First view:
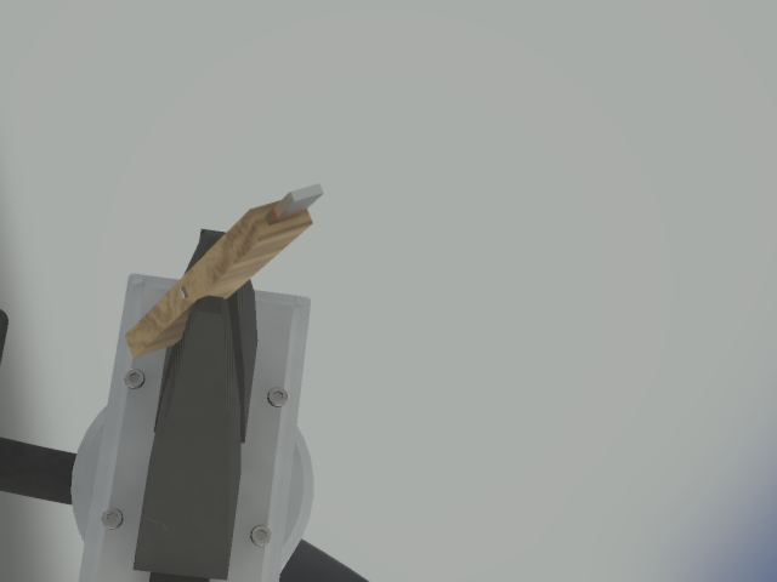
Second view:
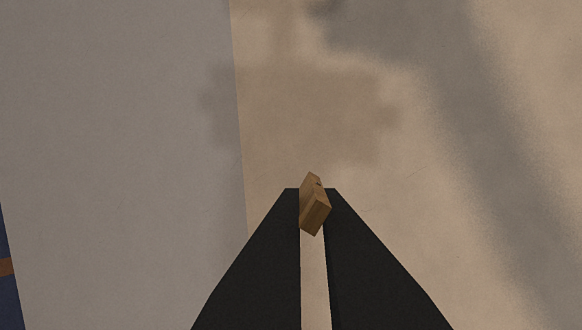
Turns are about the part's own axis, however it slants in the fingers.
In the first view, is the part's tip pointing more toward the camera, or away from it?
Toward

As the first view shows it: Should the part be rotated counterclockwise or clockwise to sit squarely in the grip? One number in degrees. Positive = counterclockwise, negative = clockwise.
-31

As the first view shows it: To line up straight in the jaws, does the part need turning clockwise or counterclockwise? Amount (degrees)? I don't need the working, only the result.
Clockwise, 31°

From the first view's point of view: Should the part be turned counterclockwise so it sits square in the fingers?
No
